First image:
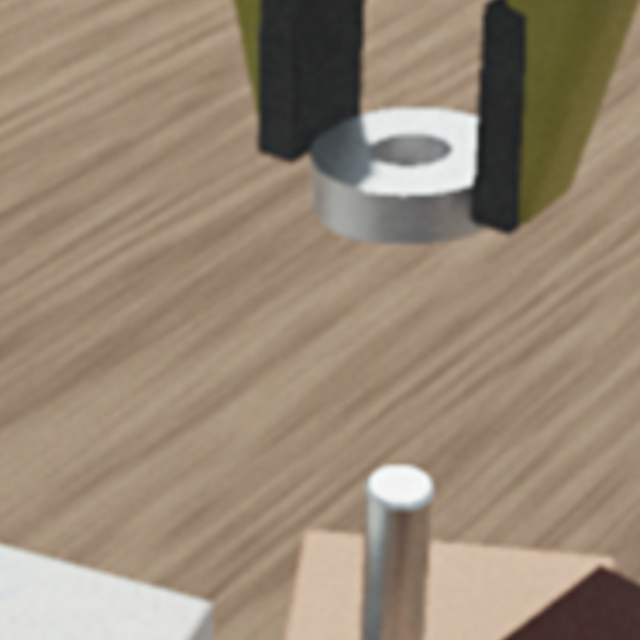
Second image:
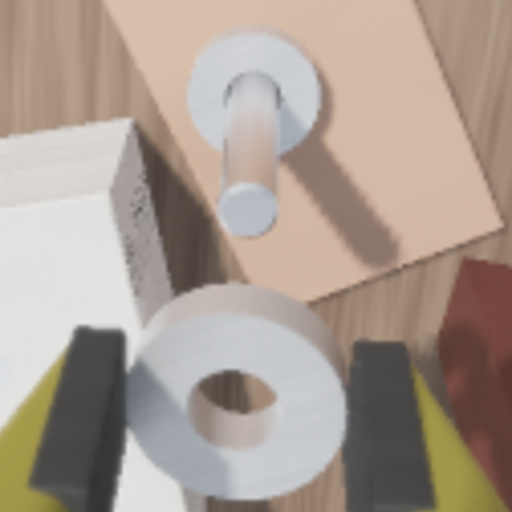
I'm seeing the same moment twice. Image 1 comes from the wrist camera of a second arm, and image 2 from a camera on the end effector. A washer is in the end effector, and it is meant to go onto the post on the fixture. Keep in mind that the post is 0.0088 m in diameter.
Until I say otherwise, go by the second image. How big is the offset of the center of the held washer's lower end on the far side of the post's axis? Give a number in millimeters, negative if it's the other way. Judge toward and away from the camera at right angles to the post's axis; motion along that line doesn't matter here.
0.7
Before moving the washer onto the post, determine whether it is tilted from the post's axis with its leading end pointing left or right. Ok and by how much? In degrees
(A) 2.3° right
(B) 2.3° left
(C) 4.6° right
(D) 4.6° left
C
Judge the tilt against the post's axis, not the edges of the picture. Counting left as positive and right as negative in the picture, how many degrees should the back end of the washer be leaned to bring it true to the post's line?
-4.6°
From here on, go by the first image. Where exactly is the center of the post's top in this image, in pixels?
[400, 484]
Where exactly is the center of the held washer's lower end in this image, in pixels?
[411, 202]
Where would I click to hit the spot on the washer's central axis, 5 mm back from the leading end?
[410, 163]
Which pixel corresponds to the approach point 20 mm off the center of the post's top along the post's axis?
[406, 349]
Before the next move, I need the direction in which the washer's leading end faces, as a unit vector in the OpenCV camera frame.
[0.05, 0.91, 0.40]
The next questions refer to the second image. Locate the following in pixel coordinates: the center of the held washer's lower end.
[240, 375]
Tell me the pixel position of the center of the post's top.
[247, 213]
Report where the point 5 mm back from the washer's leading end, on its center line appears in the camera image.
[235, 401]
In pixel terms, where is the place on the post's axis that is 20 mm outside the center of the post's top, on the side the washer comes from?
[244, 280]
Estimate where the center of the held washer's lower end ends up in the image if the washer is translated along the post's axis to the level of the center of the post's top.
[247, 217]
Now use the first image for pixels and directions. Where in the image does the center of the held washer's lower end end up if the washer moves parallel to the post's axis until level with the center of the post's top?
[397, 486]
